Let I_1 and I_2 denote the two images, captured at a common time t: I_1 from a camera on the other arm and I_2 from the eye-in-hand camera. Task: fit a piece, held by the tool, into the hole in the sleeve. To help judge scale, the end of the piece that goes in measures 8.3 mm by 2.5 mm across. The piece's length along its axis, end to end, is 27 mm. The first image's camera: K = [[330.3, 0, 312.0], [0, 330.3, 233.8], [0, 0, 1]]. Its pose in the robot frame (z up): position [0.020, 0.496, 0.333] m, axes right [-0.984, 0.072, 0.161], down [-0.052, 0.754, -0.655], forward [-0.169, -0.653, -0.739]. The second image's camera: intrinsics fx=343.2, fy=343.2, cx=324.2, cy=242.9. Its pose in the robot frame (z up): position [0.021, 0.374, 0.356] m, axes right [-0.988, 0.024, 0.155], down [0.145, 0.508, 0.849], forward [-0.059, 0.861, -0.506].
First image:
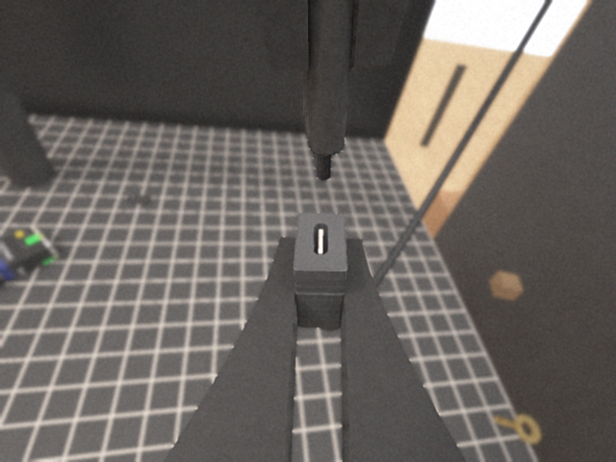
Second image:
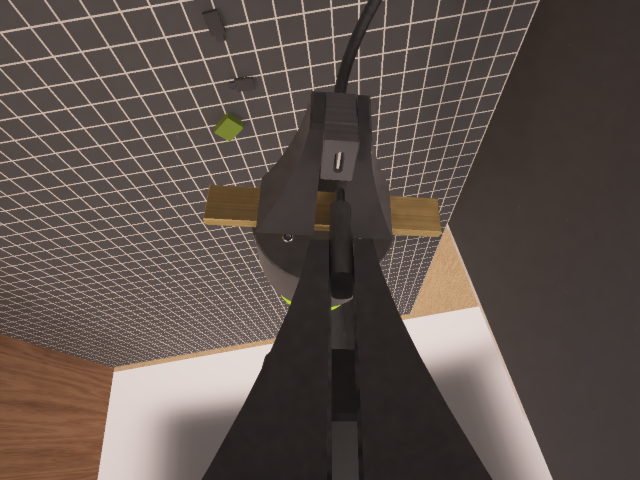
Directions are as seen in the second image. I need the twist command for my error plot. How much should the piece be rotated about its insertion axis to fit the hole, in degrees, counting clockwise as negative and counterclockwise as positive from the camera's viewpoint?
-7°
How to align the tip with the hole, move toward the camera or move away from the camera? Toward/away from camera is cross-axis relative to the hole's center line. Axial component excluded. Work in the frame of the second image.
away
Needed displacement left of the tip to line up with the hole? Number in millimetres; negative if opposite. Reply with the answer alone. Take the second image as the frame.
0.2
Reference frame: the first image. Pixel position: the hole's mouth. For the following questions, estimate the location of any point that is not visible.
(320, 238)
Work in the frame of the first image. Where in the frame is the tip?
(321, 167)
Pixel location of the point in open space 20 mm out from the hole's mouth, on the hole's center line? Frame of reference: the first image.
(322, 155)
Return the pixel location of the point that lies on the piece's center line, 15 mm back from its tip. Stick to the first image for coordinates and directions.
(323, 80)
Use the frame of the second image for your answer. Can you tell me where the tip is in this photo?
(340, 197)
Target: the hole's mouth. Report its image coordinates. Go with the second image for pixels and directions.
(338, 162)
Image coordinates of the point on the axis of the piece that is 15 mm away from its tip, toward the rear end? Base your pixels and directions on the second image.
(341, 242)
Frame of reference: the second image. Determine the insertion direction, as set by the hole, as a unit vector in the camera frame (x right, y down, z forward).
[0.01, -0.84, 0.54]
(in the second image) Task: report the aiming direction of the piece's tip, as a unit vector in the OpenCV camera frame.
[0.01, -0.84, 0.54]
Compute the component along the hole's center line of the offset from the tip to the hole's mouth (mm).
16.0
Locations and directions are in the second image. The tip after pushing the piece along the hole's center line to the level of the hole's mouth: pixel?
(339, 156)
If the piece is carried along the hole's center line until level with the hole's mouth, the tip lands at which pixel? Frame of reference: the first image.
(320, 229)
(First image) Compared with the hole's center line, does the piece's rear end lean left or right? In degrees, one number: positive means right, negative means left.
0
